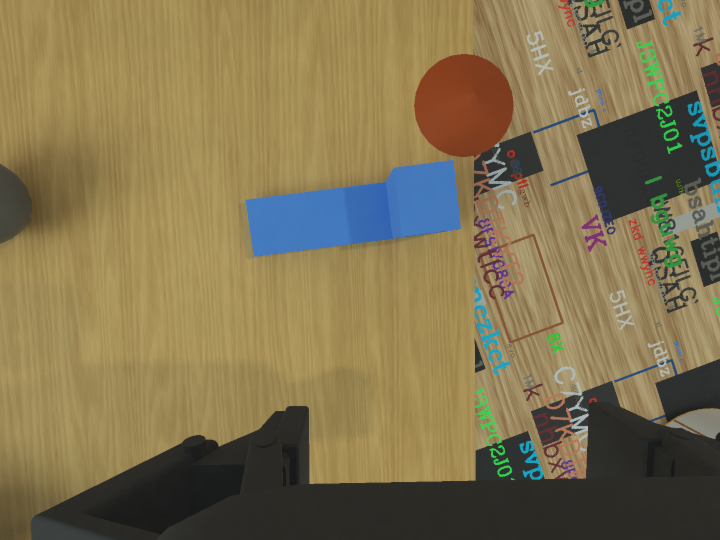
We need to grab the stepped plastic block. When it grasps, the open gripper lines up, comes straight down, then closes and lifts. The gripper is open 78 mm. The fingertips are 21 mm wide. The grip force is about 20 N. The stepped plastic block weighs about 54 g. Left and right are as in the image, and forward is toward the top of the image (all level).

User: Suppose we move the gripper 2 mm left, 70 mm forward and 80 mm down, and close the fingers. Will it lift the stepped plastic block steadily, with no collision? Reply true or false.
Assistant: true

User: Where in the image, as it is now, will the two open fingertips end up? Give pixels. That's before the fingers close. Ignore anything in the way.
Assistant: (324, 217) and (480, 217)

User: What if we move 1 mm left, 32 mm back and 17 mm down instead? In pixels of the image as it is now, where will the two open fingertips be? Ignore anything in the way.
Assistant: (313, 511) and (545, 506)

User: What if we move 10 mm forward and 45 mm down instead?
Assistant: (322, 359) and (513, 357)
